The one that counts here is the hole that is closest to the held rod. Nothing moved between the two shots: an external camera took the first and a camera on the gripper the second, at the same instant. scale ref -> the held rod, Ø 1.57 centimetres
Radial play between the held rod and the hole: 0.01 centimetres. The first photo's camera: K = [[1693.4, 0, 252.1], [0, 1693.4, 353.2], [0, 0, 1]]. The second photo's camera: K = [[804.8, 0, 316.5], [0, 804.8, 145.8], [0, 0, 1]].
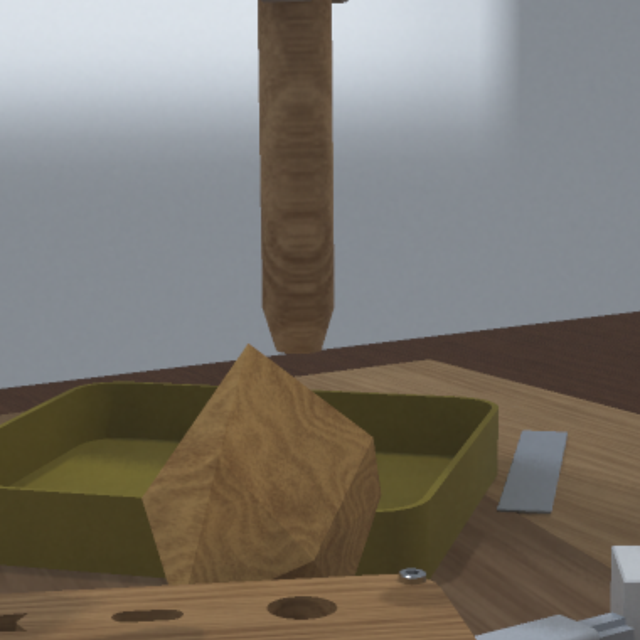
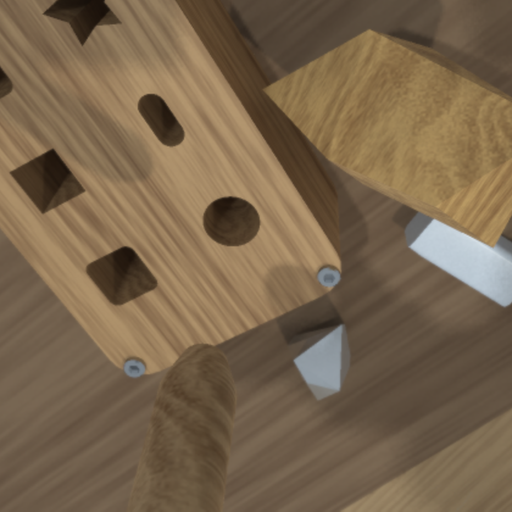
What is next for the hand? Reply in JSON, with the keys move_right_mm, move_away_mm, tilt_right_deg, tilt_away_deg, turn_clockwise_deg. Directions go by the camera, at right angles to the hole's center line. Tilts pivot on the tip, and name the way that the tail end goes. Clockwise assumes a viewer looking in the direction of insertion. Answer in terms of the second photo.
{"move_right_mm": 0.0, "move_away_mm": -0.1, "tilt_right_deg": 0, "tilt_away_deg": 0, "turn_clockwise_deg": 0}
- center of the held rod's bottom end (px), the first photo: [298, 349]
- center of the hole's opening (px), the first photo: [302, 607]
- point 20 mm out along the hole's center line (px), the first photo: [300, 521]
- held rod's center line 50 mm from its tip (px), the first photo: [295, 118]
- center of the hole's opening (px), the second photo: [231, 221]
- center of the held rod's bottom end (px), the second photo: [203, 362]
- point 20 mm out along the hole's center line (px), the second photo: [223, 261]
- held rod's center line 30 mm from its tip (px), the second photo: [181, 475]
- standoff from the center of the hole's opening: 59 mm
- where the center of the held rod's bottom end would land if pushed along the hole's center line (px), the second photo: [231, 222]
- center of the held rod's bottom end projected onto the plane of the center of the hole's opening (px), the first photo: [302, 607]
